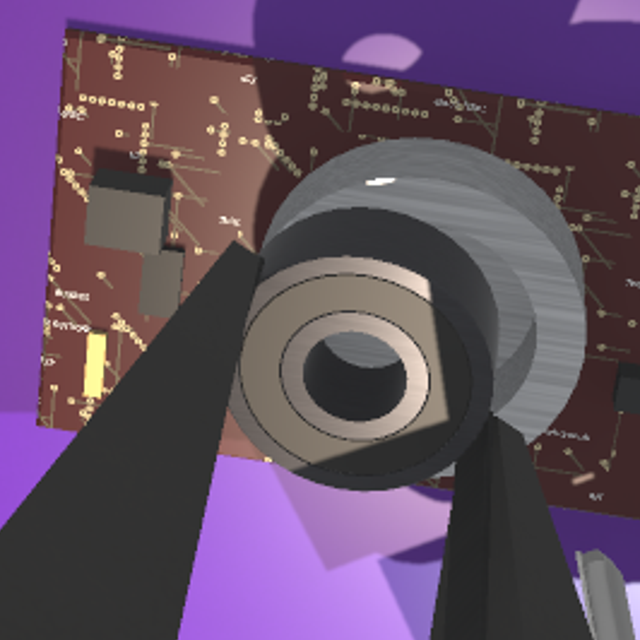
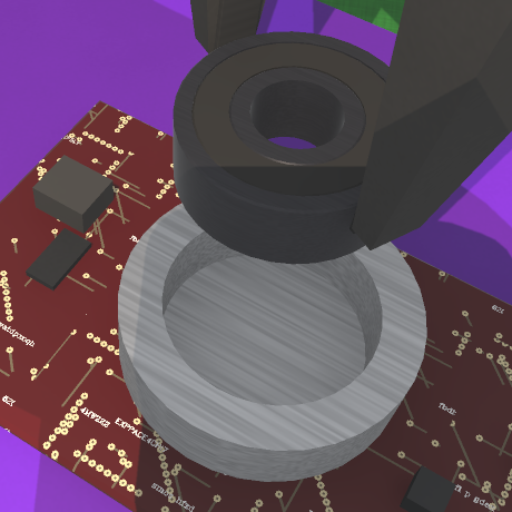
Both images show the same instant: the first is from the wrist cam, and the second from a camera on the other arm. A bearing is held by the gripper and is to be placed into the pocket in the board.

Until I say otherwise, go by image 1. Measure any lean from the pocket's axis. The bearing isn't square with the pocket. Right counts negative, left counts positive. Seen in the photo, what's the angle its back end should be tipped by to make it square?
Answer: -2°

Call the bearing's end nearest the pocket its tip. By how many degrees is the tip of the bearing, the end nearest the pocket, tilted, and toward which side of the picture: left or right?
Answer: 2° to the right

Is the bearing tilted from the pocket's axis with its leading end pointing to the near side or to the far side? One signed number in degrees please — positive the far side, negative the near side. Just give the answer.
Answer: -1

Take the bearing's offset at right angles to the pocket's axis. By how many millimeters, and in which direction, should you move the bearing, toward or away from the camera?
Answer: 10.6 mm away from the camera

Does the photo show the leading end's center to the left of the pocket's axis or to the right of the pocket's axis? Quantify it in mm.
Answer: 6.1 mm left
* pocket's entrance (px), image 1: (414, 332)
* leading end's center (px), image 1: (368, 324)
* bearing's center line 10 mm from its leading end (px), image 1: (356, 371)
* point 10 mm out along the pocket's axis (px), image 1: (408, 374)
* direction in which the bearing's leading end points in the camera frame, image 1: [0.09, -0.32, 0.94]
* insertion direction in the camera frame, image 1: [0.05, -0.31, 0.95]
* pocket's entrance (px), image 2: (272, 303)
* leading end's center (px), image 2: (287, 169)
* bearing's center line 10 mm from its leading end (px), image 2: (296, 119)
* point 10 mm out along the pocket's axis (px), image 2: (282, 266)
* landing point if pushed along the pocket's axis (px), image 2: (271, 238)
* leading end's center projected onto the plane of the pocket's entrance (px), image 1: (381, 257)

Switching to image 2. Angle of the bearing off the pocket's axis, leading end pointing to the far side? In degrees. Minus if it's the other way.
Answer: 1
